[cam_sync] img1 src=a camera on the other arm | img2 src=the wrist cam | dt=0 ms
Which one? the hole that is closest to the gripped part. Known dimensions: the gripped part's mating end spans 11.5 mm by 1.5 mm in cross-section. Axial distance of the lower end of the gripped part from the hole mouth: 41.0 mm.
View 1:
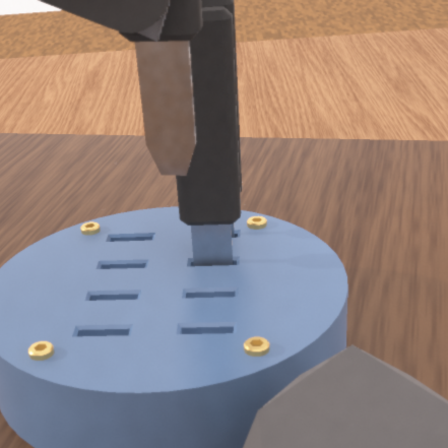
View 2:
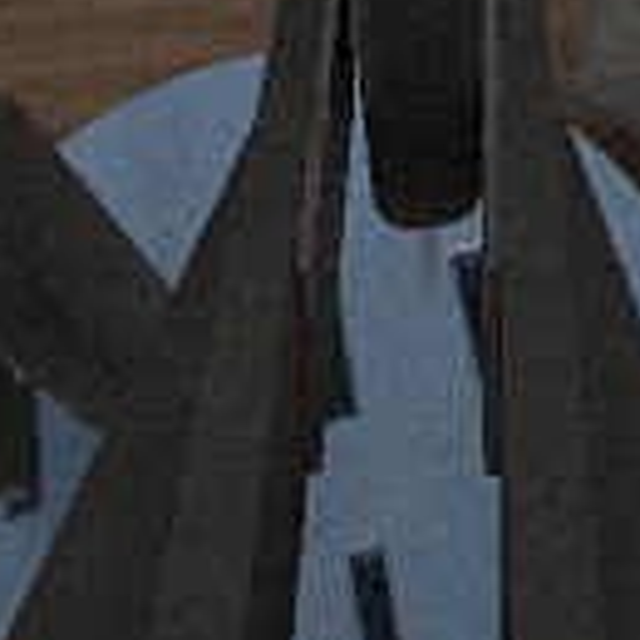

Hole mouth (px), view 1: (206, 328)
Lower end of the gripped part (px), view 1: (173, 174)
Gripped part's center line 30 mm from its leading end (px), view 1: (162, 48)
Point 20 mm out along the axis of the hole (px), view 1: (201, 259)
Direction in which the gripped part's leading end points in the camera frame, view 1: [0.07, 0.80, 0.59]
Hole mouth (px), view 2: (479, 308)
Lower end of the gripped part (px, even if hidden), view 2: (424, 258)
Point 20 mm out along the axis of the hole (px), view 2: (463, 258)
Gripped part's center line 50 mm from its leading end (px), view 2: (412, 26)
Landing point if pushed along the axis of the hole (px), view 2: (464, 364)
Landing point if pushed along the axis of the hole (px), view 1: (186, 322)

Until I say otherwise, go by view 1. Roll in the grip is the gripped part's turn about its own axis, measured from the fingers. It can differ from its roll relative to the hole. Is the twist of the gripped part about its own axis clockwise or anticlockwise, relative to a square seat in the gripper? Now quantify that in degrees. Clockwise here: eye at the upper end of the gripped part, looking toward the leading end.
Anticlockwise, 9 degrees

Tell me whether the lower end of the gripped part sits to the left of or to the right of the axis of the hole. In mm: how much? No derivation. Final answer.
Left, 5.0 mm

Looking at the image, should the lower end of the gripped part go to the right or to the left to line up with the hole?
Right

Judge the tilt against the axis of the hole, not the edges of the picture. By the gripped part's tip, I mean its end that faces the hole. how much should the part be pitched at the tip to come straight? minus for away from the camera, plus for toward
+6°

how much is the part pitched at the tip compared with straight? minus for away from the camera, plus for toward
-6°

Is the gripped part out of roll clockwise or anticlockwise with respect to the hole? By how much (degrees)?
Clockwise, 5 degrees

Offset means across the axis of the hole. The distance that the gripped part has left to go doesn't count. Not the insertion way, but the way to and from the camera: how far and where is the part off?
3.7 mm too far from the camera

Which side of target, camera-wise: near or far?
Far.

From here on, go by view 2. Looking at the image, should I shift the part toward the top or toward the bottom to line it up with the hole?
Shift it toward the top of the image.

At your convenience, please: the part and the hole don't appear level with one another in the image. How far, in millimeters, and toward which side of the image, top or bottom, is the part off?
Toward the bottom, 6.0 mm

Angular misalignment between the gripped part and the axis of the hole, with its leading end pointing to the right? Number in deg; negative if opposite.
-5

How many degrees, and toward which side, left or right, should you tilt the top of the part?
5 degrees, left
